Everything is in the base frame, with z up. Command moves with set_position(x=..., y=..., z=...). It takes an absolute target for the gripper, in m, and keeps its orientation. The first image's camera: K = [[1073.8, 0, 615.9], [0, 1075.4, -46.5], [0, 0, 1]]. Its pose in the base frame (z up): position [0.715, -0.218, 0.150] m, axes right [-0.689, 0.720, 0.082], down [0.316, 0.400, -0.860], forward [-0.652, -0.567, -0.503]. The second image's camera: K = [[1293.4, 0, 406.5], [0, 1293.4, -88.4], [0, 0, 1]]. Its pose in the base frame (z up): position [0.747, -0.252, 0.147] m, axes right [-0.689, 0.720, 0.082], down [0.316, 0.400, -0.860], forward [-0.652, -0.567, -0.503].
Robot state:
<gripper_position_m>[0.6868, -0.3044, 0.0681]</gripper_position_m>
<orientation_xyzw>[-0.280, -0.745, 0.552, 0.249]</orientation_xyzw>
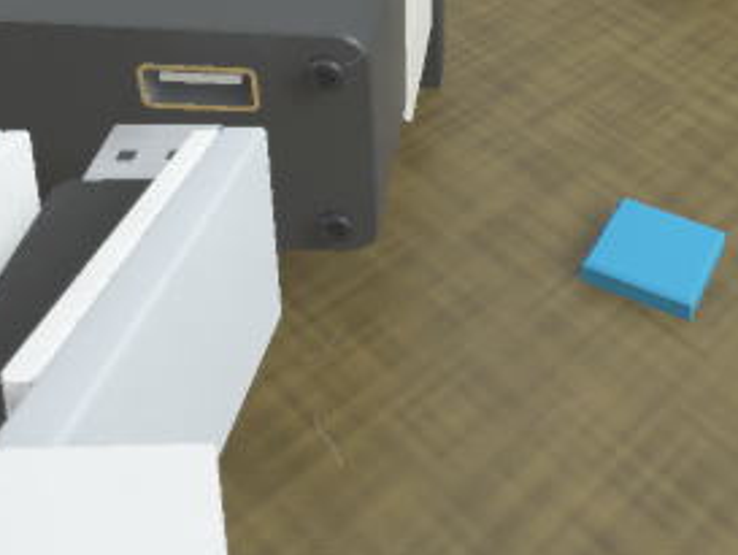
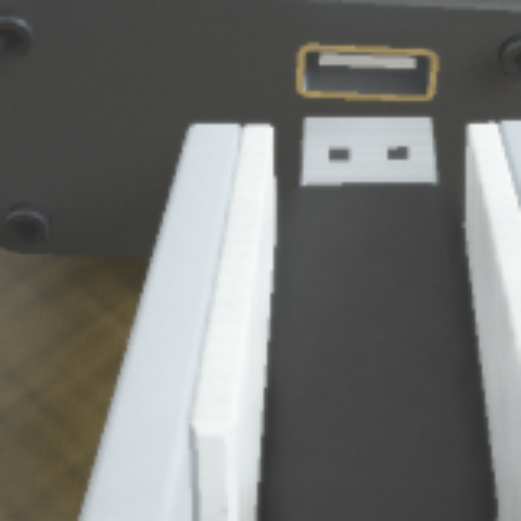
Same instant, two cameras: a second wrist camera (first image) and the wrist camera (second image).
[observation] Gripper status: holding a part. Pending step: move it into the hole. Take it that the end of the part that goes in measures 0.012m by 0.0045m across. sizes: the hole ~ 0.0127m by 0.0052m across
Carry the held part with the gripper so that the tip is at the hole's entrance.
set_position(x=0.6799, y=-0.3114, z=0.0678)
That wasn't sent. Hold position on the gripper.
set_position(x=0.6868, y=-0.3044, z=0.0681)
